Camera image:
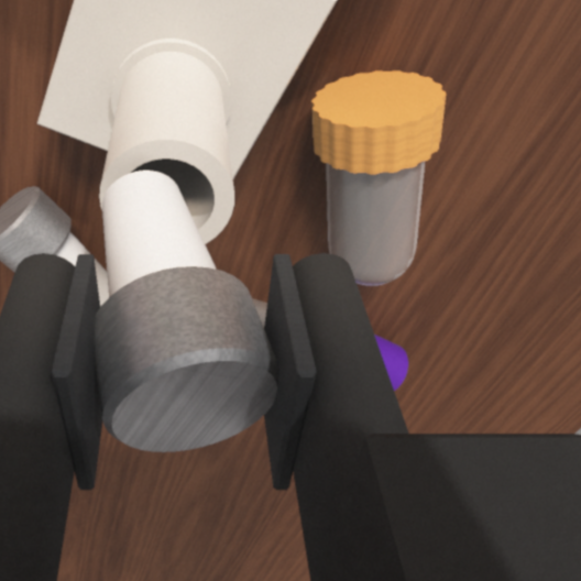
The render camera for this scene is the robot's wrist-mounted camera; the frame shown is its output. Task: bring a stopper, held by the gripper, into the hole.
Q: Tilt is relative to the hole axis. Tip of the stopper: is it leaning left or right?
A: Left.

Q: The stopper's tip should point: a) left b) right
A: b

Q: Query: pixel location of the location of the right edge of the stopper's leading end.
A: [180, 200]

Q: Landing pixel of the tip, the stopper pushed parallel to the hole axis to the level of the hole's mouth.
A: [142, 197]

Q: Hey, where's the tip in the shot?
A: [141, 203]

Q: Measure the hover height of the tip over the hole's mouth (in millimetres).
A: 1.8 mm

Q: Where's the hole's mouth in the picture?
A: [167, 200]

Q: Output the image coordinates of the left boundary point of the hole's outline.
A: [119, 197]

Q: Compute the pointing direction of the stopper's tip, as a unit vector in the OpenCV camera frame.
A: [-0.22, -0.71, 0.67]

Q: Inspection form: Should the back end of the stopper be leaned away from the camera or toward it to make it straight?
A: The back end should be leaned 6° toward the camera.

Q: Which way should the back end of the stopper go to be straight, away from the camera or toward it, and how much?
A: Toward the camera, 6 degrees.

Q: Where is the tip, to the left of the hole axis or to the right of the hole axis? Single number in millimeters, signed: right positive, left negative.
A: -4.3

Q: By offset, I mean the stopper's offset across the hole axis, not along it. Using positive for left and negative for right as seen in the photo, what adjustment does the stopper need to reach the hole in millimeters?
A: -4.3 mm
